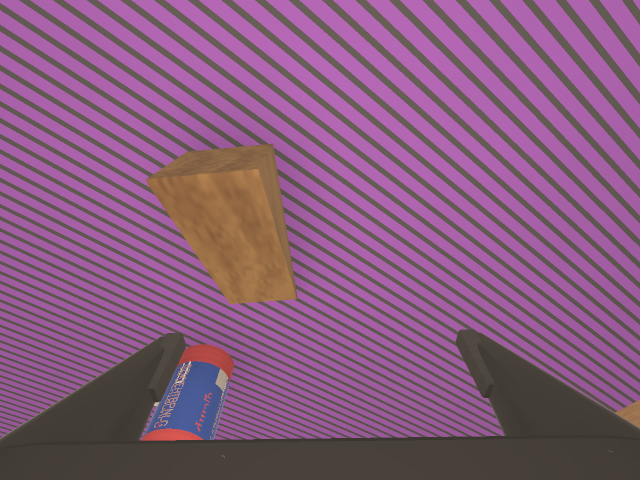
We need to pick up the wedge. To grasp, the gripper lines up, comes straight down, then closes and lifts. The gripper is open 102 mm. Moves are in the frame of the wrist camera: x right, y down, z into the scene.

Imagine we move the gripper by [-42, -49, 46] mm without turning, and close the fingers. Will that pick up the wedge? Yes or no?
Yes

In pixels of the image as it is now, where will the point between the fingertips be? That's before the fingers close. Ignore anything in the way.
[240, 216]
